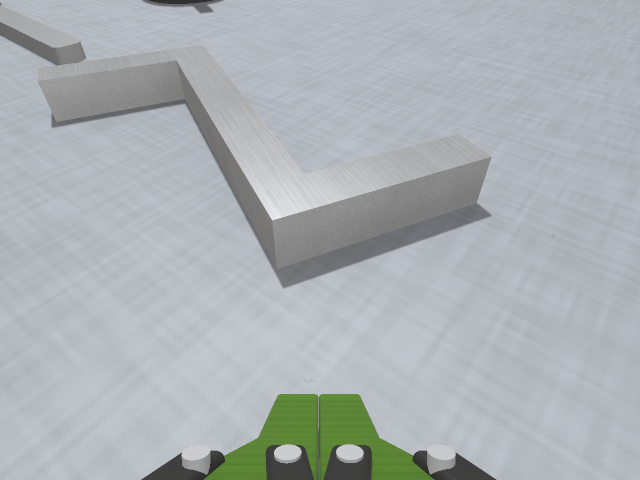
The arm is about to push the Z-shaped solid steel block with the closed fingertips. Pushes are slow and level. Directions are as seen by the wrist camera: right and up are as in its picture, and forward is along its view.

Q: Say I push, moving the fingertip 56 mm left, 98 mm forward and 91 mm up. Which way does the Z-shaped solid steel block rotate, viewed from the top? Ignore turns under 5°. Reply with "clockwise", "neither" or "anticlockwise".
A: neither
